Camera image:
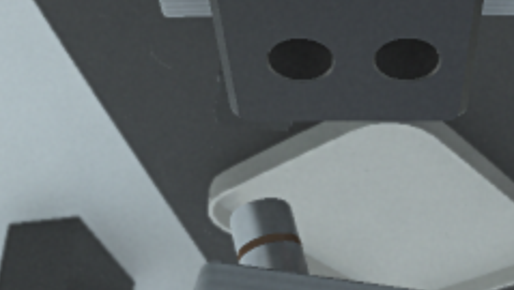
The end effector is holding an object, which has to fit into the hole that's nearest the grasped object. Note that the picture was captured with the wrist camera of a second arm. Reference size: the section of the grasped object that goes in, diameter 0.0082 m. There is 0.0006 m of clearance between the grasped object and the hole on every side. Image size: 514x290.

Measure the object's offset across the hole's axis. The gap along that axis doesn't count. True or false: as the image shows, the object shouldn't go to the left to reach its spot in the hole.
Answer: True
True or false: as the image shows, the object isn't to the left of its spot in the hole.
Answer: False
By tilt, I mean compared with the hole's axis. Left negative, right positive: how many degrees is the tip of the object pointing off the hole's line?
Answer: -16°
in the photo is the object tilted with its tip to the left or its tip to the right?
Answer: left
